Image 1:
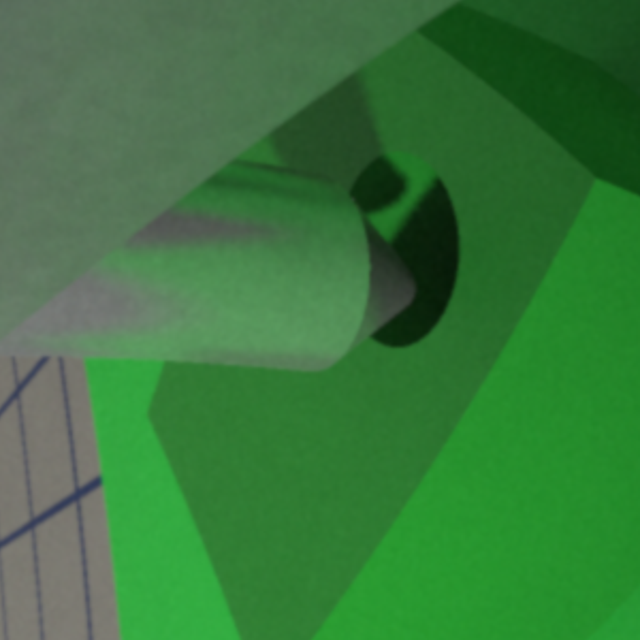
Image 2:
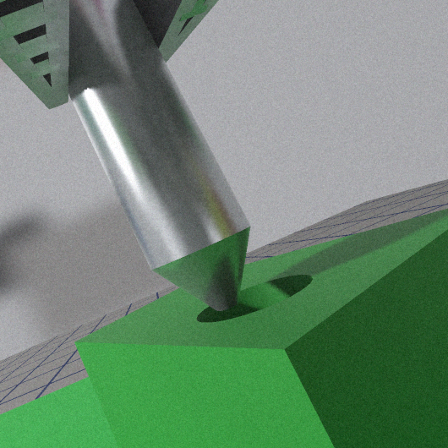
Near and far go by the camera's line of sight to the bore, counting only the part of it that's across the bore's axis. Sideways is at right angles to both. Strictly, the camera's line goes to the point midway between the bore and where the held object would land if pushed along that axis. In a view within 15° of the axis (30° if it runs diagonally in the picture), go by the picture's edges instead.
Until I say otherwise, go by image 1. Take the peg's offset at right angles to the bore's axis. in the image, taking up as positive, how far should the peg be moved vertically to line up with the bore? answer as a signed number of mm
+3.1 mm
